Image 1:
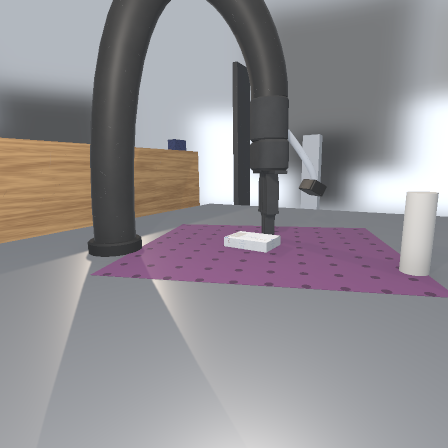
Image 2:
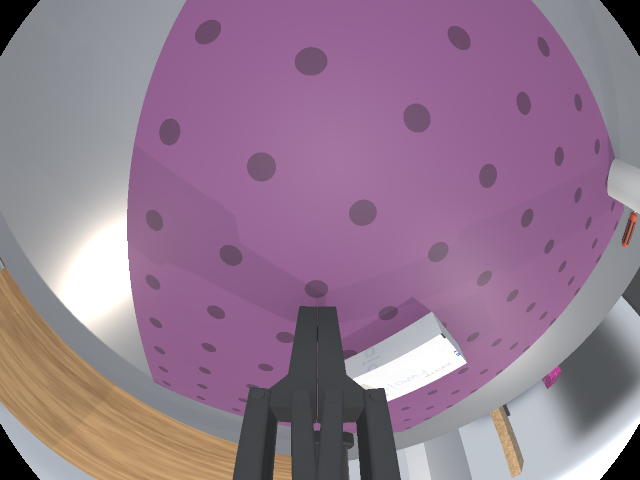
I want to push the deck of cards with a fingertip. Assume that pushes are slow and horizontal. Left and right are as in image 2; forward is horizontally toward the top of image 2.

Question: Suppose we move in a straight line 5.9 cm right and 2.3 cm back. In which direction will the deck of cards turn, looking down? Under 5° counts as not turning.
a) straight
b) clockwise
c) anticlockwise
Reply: b

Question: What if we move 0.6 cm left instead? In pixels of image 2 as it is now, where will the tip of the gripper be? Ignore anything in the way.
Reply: (305, 320)

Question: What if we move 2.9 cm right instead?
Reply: (373, 318)

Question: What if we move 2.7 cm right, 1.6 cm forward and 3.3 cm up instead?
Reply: (389, 354)

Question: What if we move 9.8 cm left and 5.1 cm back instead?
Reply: (187, 355)
